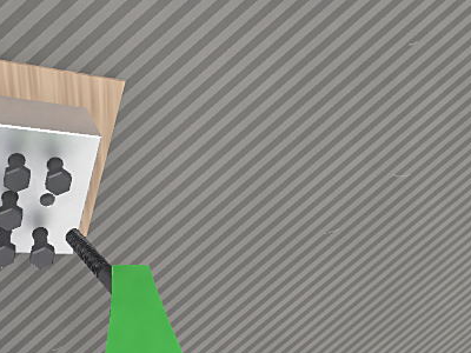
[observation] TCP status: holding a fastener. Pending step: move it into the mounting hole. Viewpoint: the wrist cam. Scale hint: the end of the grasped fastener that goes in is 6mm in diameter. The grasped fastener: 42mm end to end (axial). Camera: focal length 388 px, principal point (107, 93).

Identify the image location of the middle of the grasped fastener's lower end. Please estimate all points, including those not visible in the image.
(71, 235)

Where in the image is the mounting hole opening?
(47, 200)

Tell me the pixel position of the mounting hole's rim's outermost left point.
(39, 202)

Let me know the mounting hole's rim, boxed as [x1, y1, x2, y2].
[39, 193, 54, 206]

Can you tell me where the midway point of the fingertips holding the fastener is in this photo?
(128, 288)

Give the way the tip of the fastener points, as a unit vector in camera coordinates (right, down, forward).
[-0.56, -0.28, 0.78]

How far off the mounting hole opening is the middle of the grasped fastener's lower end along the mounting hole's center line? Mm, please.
27.5 mm

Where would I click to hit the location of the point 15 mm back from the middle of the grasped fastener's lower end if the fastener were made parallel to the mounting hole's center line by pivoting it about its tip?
(78, 264)

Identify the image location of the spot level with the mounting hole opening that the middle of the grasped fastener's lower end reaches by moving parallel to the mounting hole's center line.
(62, 193)

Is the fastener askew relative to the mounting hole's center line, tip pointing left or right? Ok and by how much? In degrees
21 deg left

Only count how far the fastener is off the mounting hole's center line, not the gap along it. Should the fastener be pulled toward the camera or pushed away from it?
pushed
